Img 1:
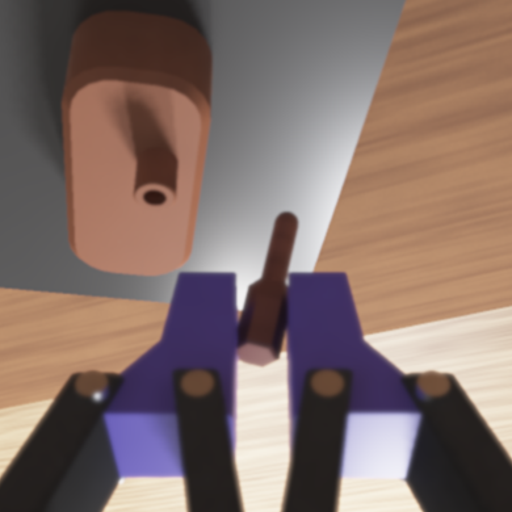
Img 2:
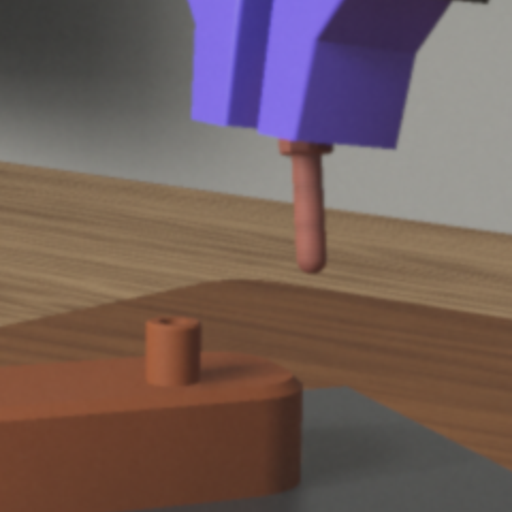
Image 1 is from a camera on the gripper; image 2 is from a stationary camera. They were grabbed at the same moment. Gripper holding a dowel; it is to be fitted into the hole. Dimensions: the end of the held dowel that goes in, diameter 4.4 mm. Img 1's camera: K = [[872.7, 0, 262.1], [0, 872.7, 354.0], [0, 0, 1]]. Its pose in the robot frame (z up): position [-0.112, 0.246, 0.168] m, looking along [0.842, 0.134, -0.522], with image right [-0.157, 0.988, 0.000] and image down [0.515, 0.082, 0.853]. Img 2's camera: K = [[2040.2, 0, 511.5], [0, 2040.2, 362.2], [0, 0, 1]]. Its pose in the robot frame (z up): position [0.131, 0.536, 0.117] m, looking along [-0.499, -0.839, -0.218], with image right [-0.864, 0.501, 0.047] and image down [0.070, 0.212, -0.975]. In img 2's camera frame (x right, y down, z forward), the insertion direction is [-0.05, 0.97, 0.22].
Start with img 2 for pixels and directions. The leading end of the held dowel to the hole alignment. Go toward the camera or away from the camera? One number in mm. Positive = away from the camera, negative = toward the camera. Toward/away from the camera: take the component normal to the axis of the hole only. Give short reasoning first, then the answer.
Img 2: tip at (312, 274), hole at (173, 321)
Img 1: tip at (288, 214), hole at (154, 197)
Let g be the gap along the axis, d the offset away from img 2's camera, and s the offset to the right in img 2
s ≈ 20.4 mm
In img 2 it looks 7.2 mm out along the axis: 0.98 g + 0.2 d - 0.01 s = 7.2
In img 1 it looks 24.2 mm across the axis (right is positive): -0.92 d + 0.39 s = 24.2
Solving: g = 11.2 mm, d = -17.7 mm
Answer: 17.7

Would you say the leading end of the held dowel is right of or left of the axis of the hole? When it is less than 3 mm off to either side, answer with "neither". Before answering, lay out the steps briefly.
Tip at (312, 274), hole at (173, 321)
Gap along the axis ≈ 11.1 mm
Pushed straight in, it lands at (310, 348)
Its miss has a component of 137.3 px right
Scale that way ≈ 6.72 px/mm
Offset = 137.3 / 6.72 = 20.4 mm
Answer: right

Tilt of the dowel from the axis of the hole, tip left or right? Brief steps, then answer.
Tip at (312, 274)
10 mm back along its center line: (309, 205)
If it were straight, that would be at (314, 205)
The difference has a component of 4.8 px left
At about 6.94 px/mm, that's 4.8 / 6.94 = 0.7 mm
Its back end leans asin(0.7 / 10) = 4° that way, so its tip points right
Answer: right

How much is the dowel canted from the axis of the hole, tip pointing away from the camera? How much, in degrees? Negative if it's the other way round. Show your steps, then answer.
Tip at (312, 274)
10 mm back along its center line: (309, 205)
If it were straight, that would be at (314, 205)
The difference has a component of 1.9 px away from the camera
At about 1.04 px/mm, that's 1.9 / 1.04 = 1.8 mm
Its back end leans asin(1.8 / 10) = 10° that way, so its tip points toward the camera
Answer: -10
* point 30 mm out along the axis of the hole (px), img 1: (143, 326)
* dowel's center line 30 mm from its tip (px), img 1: (256, 350)
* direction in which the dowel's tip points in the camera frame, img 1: [0.19, -0.82, 0.54]
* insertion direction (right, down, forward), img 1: [0.00, -0.85, 0.52]
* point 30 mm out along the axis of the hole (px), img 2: (176, 126)
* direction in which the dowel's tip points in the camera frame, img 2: [0.05, 1.00, 0.05]
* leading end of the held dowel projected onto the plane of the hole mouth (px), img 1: (287, 169)
